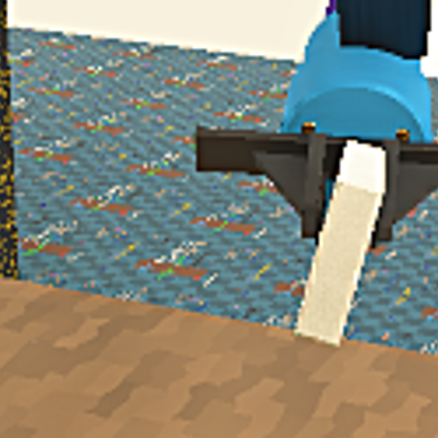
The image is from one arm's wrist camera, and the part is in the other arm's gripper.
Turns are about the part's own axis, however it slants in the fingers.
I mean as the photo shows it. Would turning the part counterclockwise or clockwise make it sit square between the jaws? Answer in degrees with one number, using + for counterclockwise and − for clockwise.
12

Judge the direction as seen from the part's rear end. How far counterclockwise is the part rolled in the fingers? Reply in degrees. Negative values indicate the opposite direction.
12

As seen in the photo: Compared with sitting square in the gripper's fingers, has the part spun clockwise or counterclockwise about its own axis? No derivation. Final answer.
clockwise

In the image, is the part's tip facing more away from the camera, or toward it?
toward
